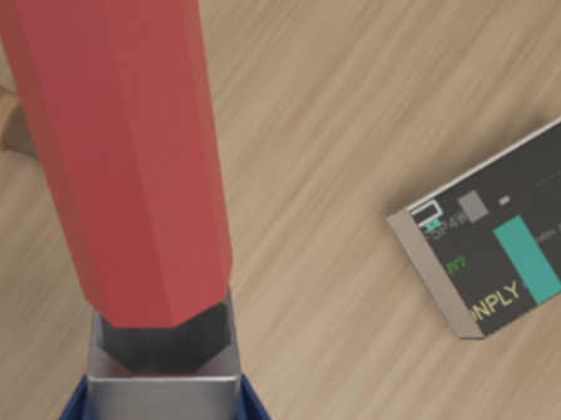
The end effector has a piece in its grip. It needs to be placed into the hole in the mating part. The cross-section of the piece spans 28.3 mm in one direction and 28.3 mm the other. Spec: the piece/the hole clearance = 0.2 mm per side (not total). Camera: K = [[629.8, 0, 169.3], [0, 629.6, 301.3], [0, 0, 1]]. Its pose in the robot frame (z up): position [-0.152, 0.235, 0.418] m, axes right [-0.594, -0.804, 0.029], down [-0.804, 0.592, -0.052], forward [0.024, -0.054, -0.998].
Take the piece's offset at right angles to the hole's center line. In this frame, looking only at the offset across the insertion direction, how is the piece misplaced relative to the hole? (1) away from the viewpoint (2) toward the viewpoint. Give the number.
2
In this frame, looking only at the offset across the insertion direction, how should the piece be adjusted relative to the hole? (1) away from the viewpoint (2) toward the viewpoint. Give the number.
1
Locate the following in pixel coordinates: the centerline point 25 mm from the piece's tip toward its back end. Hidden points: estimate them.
(135, 172)
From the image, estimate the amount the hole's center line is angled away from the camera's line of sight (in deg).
46.2
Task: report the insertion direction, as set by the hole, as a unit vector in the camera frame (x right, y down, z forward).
[0.00, 0.75, 0.67]
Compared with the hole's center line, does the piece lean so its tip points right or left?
Right
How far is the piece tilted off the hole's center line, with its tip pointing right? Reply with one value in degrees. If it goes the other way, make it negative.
9.9
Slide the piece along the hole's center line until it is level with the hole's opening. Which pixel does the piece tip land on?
(161, 332)
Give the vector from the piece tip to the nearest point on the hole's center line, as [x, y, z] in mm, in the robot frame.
[1.1, -1.4, -1.7]
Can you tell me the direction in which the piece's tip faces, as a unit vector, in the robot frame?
[-0.71, 0.29, -0.64]
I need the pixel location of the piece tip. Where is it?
(160, 285)
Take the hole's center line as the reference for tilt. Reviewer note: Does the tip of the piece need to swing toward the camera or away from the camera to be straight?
The tip needs to swing 4.1° away from the camera.
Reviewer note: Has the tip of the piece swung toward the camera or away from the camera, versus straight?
The tip has swung 4.1° toward the camera.
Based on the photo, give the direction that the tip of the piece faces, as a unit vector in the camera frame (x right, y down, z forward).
[0.17, 0.78, 0.60]
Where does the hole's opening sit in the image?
(163, 324)
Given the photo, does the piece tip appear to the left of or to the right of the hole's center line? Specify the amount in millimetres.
0.5 mm left
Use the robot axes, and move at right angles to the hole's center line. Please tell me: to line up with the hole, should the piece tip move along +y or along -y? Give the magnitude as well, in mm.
1.4 mm -y
